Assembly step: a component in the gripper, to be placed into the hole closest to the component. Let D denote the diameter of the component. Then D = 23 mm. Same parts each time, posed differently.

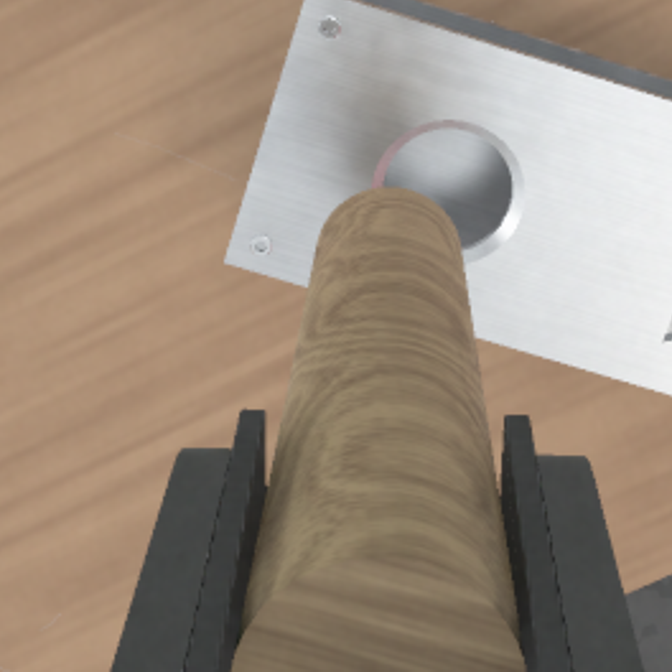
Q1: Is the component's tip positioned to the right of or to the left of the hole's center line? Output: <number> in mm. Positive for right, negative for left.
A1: -10.4

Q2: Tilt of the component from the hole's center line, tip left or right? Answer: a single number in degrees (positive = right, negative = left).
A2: 0

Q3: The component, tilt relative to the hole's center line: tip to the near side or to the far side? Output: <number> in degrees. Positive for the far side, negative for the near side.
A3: 2

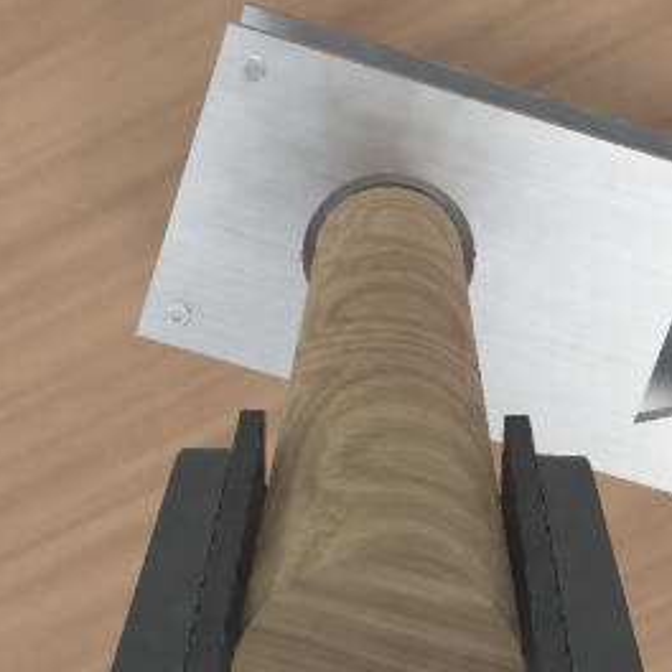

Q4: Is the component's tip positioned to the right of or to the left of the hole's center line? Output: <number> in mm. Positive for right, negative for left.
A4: 0.0

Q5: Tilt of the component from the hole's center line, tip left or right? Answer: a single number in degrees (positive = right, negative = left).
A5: 0

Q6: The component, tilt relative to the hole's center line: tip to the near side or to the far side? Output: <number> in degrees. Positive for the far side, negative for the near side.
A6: 0

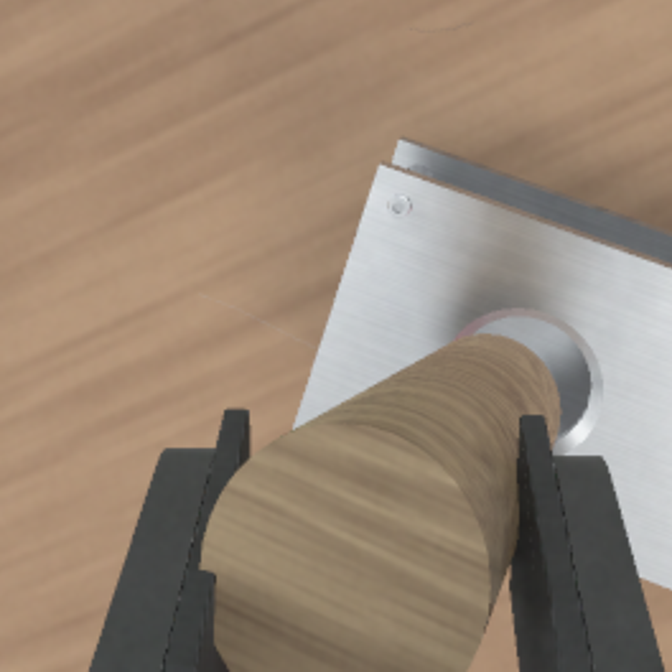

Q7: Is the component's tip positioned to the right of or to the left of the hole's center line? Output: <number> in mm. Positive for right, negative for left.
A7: -4.8

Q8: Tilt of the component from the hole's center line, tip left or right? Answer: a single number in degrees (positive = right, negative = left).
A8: 4

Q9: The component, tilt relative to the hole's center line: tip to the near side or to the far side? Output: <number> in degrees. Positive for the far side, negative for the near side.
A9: 16

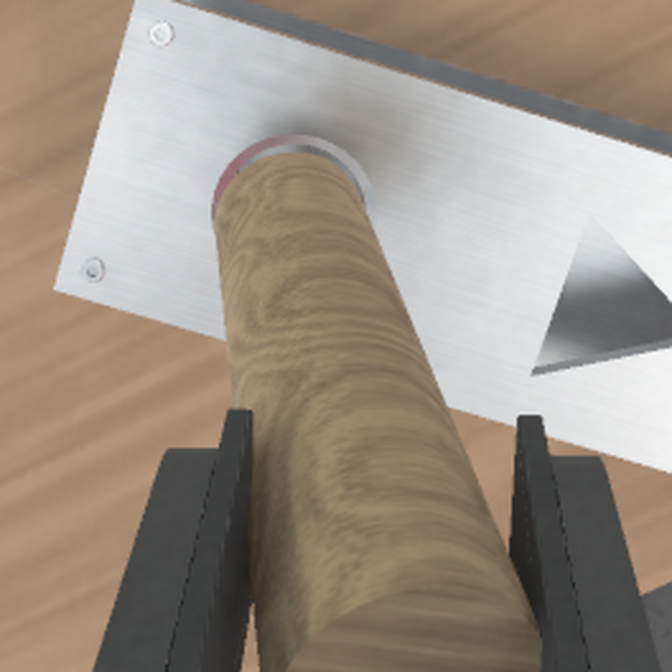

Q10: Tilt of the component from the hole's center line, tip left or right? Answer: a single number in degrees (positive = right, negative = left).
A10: -12

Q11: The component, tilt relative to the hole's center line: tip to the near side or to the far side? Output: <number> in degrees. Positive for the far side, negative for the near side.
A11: -2

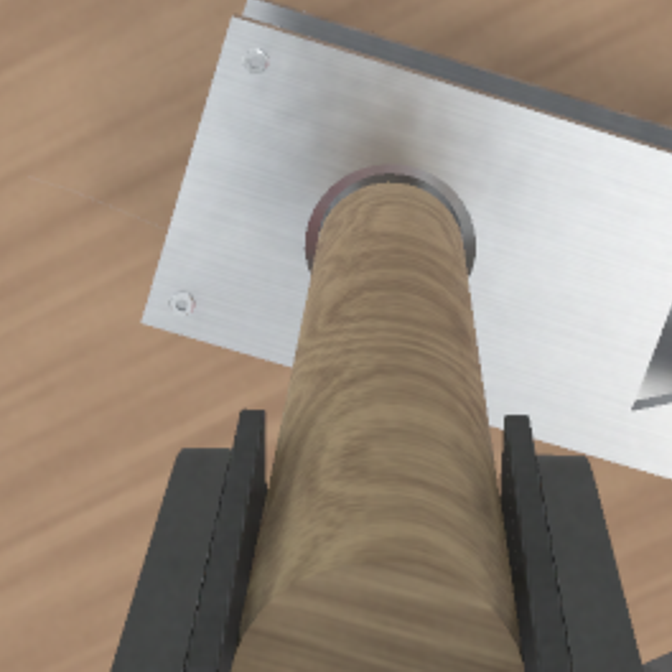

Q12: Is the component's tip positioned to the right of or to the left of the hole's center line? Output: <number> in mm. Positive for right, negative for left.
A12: 0.0

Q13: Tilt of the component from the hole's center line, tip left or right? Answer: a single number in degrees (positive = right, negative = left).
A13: 0

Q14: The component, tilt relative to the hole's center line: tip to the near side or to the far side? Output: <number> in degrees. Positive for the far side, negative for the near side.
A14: 0

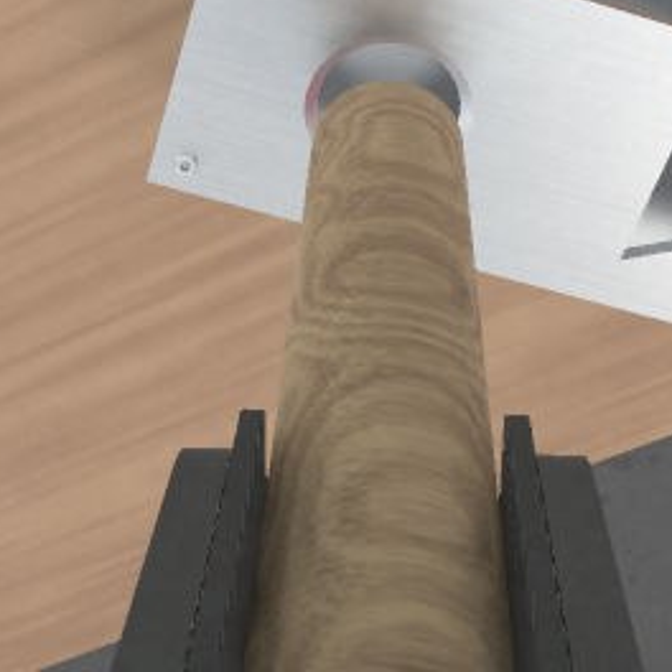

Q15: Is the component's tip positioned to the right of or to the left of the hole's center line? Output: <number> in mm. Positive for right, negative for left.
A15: 0.0

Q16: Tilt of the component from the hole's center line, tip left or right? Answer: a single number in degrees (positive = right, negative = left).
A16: 0

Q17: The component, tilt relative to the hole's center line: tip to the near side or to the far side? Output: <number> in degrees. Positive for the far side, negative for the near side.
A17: 0

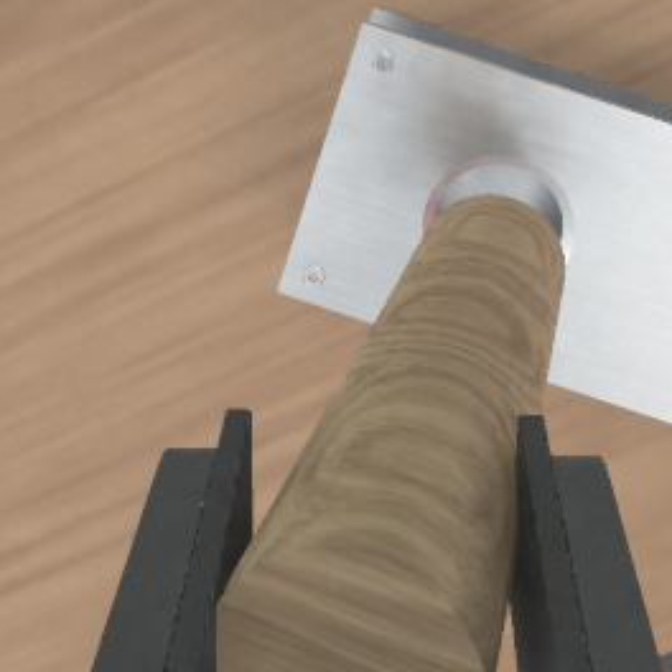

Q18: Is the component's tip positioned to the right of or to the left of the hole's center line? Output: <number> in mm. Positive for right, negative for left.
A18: -1.1

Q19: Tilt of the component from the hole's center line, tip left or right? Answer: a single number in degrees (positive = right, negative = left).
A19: 7

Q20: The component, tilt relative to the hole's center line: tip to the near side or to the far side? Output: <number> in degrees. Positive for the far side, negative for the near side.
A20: 0

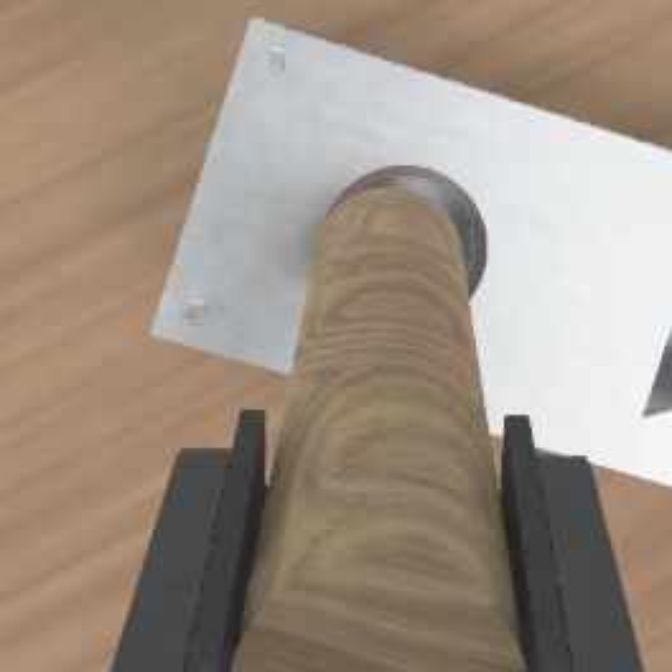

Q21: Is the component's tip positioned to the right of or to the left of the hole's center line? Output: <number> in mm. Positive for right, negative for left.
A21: -2.7

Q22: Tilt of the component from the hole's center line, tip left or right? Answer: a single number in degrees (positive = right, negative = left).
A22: 5

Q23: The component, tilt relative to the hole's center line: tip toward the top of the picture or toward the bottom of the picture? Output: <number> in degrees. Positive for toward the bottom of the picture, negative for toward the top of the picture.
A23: -8
